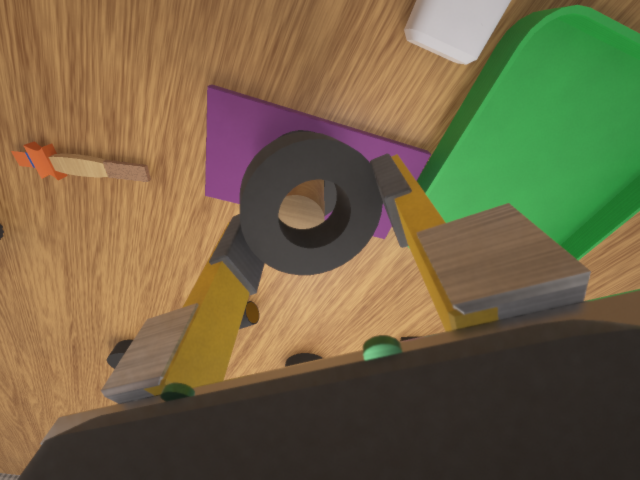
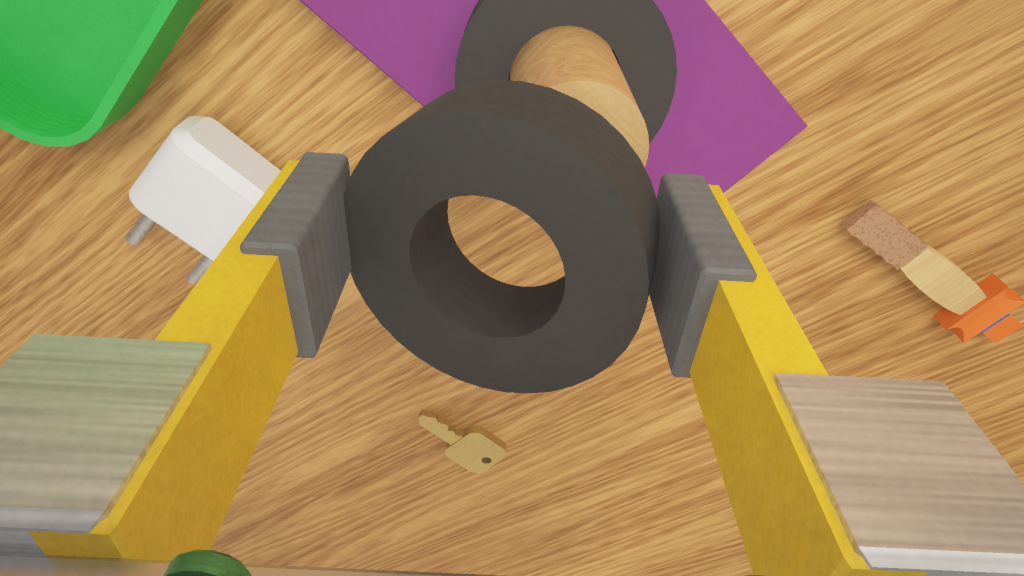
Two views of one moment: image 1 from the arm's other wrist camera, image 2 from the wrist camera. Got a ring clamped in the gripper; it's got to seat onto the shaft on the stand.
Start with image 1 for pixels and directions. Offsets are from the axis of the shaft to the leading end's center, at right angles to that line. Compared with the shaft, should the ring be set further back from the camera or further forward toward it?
Further back
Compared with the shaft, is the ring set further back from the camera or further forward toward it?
Further forward
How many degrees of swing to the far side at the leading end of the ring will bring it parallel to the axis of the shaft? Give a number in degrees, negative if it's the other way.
-9
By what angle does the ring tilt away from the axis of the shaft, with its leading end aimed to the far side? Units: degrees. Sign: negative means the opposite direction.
+9
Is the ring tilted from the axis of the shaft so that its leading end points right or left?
left
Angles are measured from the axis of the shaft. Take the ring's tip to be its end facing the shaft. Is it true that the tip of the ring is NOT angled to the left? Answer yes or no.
no
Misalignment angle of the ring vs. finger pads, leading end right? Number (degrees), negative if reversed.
-17
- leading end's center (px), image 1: (305, 199)
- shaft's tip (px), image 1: (296, 220)
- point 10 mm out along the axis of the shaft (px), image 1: (294, 233)
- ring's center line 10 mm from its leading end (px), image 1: (311, 209)
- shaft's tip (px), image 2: (577, 152)
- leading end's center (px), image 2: (515, 225)
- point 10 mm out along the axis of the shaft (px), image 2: (581, 178)
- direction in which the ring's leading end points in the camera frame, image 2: [0.30, -0.54, 0.78]
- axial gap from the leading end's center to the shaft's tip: 7 mm
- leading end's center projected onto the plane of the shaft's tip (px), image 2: (515, 205)
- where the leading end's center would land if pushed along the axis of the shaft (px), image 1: (306, 191)
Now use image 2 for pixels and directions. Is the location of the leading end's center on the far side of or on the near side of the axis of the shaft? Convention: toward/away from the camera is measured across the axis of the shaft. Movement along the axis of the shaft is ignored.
far side
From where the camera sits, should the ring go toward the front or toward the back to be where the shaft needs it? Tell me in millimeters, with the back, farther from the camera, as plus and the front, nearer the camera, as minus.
-9 mm
